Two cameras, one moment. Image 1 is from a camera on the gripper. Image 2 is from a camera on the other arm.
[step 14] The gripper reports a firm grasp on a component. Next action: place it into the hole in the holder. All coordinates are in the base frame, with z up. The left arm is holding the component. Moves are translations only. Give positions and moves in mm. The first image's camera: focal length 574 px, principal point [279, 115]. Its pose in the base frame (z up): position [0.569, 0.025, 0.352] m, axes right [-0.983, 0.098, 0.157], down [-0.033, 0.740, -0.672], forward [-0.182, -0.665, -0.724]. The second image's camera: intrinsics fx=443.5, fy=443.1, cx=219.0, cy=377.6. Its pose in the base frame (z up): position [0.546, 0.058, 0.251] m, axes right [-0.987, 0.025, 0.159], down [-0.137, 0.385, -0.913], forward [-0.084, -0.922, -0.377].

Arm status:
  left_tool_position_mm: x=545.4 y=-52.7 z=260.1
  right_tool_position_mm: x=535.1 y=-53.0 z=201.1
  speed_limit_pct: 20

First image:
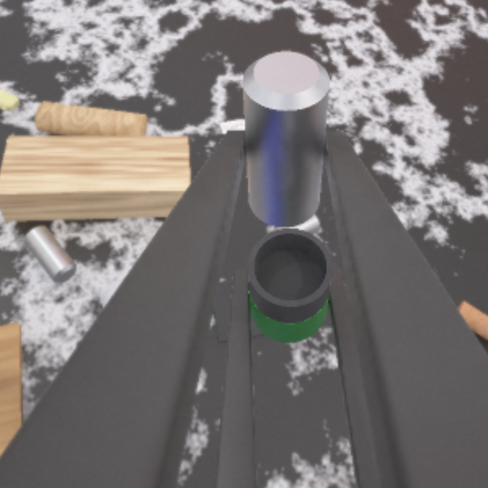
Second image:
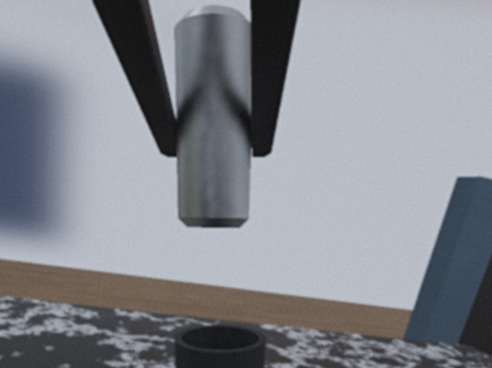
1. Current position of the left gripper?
x=545.4 y=-52.7 z=260.1
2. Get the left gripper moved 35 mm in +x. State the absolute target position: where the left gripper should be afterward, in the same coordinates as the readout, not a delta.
x=580.4 y=-52.7 z=260.1
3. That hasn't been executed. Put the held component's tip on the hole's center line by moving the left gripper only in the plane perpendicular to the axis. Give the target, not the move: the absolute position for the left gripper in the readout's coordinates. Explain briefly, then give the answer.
Now at x=545.4 y=-52.7 z=260.1
Move by x=-1.6 y=2.7 z=0.2
x: 545.4 - 1.6 = 543.8
y: -52.7 + 2.7 = -50.0
z: 260.1 + 0.2 = 260.3
Answer: x=543.8 y=-50.0 z=260.3
